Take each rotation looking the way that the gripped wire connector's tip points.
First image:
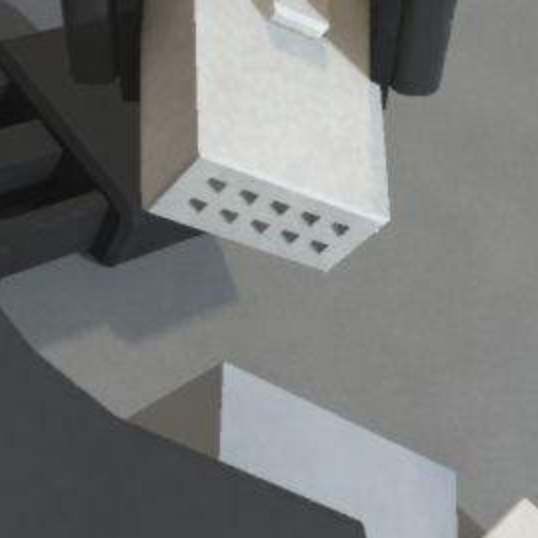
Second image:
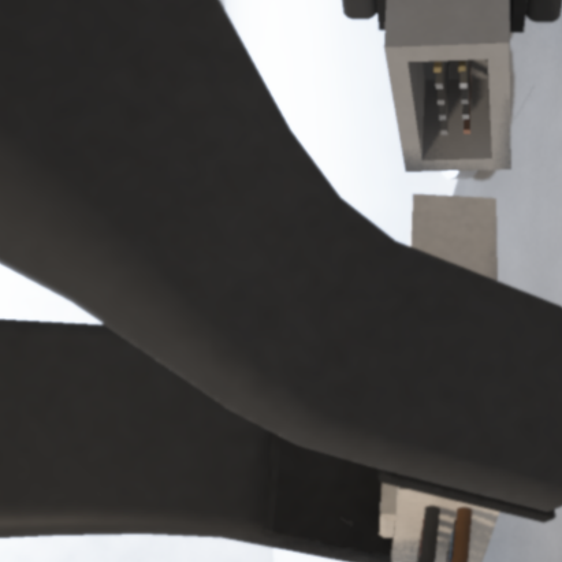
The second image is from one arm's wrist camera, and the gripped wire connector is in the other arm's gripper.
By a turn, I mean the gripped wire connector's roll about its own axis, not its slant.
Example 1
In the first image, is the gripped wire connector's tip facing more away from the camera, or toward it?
toward

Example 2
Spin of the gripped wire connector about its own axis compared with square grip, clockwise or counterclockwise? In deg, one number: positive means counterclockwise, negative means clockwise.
31.6

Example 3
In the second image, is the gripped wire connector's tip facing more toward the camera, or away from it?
away
